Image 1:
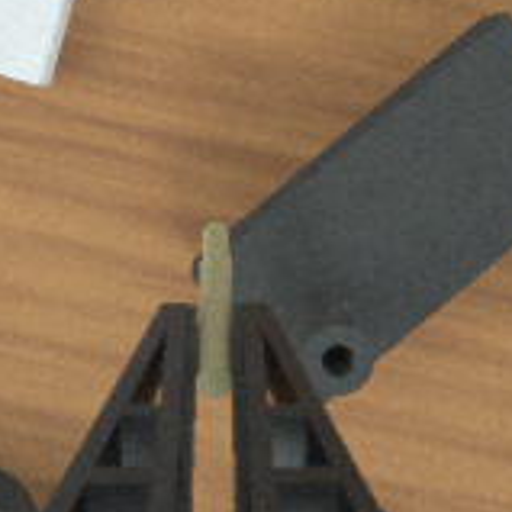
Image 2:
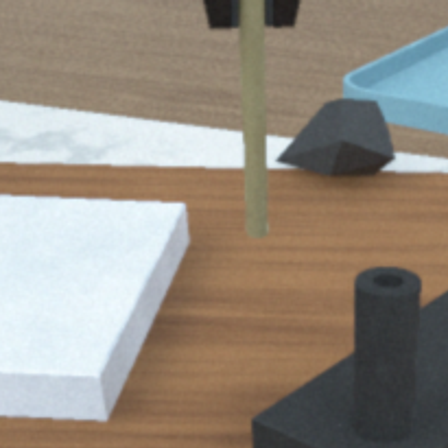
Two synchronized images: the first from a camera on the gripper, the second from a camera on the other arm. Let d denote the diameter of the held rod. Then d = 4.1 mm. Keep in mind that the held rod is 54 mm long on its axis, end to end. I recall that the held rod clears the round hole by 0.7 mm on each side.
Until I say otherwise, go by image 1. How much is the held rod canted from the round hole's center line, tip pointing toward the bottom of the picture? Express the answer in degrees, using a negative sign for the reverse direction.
-10
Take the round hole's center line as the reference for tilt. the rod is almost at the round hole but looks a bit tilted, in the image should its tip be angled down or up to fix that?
its tip should be angled down.
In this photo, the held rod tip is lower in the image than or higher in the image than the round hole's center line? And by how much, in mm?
Higher, 21.1 mm
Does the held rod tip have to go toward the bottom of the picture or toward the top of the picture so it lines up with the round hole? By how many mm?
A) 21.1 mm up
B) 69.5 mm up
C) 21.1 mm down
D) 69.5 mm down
C
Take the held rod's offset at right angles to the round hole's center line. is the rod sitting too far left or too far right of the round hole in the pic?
too far left
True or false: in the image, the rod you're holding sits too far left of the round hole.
True
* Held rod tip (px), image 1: (216, 233)
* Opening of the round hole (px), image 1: (338, 361)
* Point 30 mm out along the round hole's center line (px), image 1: (361, 416)
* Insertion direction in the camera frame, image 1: [-0.02, -0.07, 1.00]
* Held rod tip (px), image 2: (257, 232)
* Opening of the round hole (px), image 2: (388, 280)
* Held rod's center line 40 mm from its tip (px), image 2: (251, 7)
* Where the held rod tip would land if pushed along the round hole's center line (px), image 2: (257, 240)
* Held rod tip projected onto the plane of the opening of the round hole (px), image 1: (216, 232)
